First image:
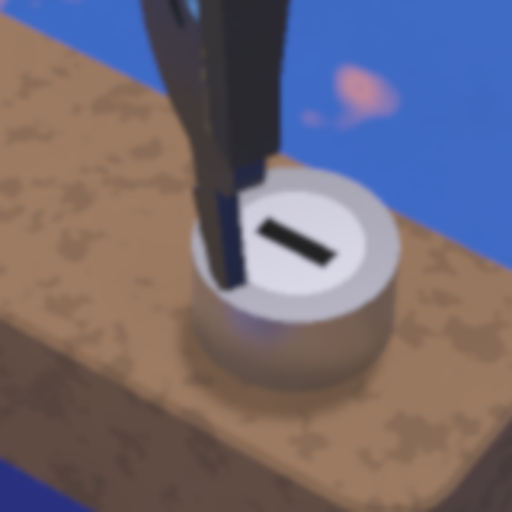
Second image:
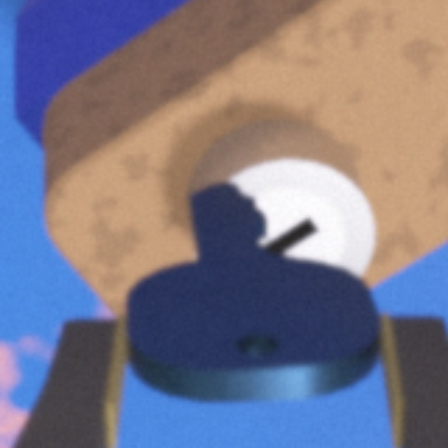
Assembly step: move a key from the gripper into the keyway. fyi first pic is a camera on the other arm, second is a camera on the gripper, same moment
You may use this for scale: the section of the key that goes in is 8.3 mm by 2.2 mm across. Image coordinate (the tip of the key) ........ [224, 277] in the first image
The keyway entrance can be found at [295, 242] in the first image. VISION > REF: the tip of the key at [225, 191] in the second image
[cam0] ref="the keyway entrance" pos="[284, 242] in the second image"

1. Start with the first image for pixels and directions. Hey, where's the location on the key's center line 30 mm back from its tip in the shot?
[200, 74]

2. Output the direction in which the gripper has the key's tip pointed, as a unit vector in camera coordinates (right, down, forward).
[0.05, 0.68, 0.73]

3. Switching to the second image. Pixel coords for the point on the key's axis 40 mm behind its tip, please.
[258, 363]

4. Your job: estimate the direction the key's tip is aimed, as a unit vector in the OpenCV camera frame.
[-0.05, -0.48, 0.88]

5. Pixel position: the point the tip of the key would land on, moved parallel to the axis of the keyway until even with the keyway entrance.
[219, 162]

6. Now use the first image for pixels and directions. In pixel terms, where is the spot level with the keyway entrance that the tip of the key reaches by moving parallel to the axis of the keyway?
[223, 324]

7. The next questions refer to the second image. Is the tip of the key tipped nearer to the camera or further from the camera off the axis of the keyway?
Further

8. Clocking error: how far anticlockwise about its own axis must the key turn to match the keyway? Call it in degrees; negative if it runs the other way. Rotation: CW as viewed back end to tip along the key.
33

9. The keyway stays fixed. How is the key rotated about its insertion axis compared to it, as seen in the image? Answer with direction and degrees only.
clockwise 33 degrees

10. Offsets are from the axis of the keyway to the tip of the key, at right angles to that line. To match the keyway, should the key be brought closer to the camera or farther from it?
Farther

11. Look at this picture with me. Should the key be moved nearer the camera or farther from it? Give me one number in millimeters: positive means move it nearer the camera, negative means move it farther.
-12.3 mm

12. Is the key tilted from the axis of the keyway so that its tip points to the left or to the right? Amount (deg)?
0 degrees

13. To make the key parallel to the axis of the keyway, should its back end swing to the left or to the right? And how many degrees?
0 degrees

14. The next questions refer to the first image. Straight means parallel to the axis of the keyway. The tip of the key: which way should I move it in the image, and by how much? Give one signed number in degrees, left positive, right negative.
5°

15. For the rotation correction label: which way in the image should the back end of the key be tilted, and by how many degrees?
Right, 5°

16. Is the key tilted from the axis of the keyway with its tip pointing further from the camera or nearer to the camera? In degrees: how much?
Further, 3 degrees

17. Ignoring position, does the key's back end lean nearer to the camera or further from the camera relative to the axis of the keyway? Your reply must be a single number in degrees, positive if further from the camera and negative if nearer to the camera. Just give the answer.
-3
